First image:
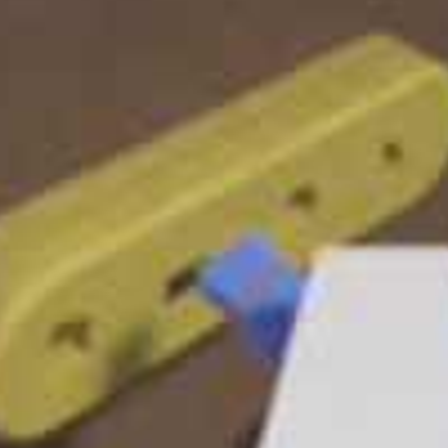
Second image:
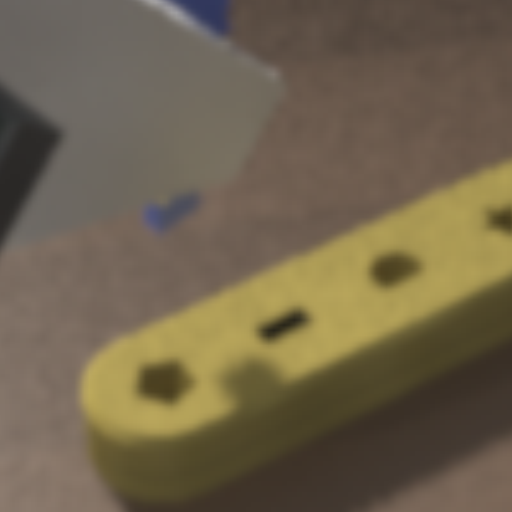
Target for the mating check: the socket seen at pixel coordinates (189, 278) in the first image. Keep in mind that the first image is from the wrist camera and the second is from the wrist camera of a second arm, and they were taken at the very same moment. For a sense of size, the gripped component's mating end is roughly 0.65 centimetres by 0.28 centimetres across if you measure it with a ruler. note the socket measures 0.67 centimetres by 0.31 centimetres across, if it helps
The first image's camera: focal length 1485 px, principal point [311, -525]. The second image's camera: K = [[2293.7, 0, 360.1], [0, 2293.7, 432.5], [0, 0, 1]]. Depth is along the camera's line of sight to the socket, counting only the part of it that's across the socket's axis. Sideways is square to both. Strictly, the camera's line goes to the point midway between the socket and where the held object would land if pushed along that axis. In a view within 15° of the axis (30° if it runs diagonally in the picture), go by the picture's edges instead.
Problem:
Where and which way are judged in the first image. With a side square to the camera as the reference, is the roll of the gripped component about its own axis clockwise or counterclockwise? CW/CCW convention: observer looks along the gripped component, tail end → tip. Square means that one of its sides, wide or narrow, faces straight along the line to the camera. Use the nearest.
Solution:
Clockwise
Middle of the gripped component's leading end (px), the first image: [222, 260]
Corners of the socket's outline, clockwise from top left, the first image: [166, 279], [213, 251], [211, 277], [164, 305]
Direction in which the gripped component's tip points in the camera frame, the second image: [-0.01, 0.61, 0.79]
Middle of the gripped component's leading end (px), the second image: [172, 215]
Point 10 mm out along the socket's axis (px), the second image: [283, 264]
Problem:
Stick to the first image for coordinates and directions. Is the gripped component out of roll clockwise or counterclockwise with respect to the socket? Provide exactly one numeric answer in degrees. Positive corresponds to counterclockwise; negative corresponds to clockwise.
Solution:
+12
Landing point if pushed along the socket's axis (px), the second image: [176, 287]
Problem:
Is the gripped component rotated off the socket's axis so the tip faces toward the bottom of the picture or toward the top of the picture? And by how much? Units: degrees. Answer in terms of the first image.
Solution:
3 deg up
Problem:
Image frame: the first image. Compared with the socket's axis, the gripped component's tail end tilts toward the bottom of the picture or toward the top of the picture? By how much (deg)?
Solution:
3 deg down
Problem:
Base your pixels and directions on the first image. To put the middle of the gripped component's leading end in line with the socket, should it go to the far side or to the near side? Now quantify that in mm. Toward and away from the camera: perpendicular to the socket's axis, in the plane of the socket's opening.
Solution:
13.8 mm to the far side
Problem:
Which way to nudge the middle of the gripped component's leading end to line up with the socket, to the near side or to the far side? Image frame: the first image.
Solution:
Far side
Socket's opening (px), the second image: [283, 325]
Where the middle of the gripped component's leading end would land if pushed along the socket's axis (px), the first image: [143, 200]
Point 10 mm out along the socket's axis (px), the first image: [254, 329]
